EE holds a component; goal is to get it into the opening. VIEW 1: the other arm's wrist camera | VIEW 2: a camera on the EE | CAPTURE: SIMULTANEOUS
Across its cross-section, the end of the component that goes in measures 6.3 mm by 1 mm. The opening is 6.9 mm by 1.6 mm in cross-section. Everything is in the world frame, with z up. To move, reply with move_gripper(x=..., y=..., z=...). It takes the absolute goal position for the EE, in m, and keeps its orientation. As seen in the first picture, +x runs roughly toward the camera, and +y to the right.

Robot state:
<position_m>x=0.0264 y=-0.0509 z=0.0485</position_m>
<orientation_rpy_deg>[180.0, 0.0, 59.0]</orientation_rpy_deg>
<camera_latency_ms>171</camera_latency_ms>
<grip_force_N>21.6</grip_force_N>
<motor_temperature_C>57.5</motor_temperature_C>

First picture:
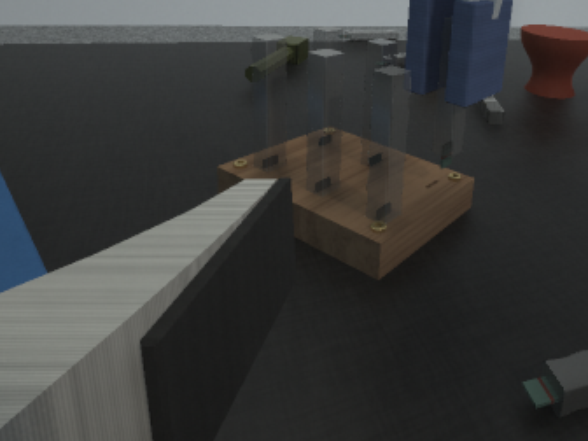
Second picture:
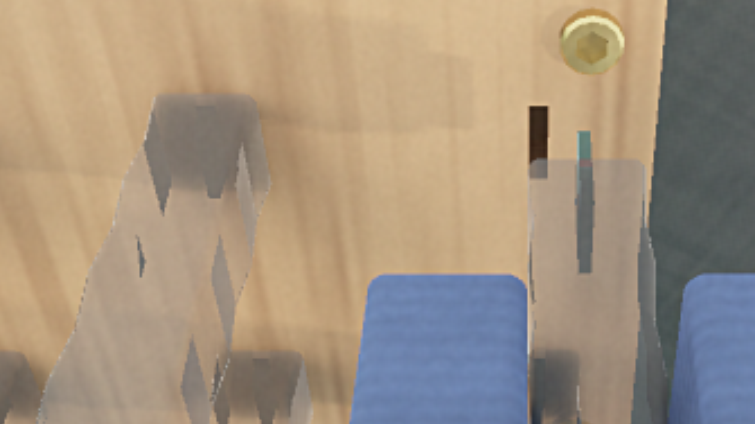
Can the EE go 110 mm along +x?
move_gripper(x=0.1364, y=-0.0509, z=0.0485)
